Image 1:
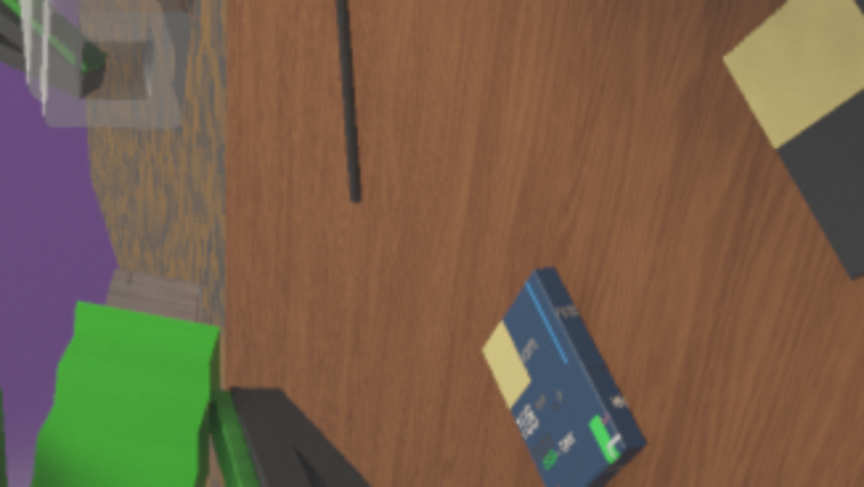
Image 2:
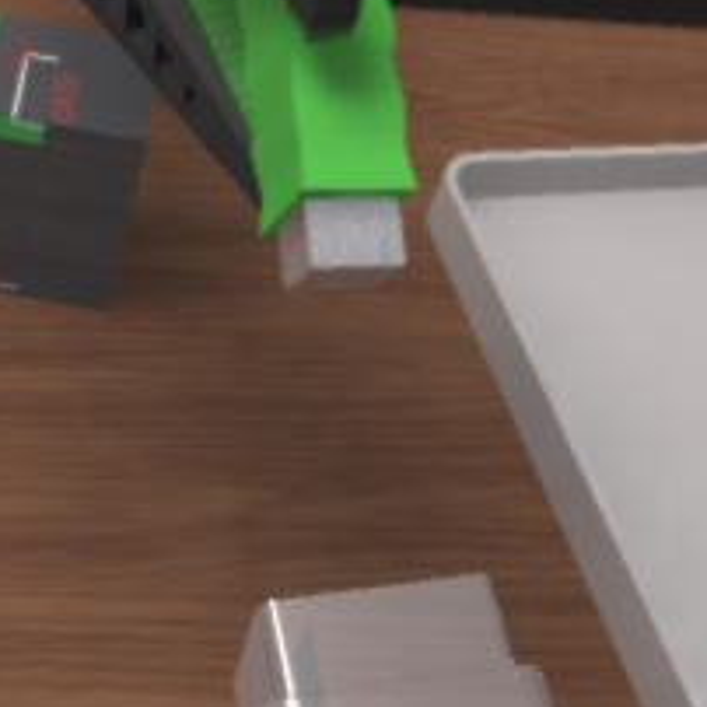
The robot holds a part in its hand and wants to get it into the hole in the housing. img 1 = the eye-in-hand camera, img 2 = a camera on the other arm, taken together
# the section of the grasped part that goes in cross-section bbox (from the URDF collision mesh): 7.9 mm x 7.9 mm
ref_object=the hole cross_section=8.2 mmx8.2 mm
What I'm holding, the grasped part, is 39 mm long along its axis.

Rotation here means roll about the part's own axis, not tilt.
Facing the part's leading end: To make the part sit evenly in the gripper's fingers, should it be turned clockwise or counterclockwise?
Counterclockwise
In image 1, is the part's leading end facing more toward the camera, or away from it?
Away
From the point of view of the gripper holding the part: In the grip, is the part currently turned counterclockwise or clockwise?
Counterclockwise
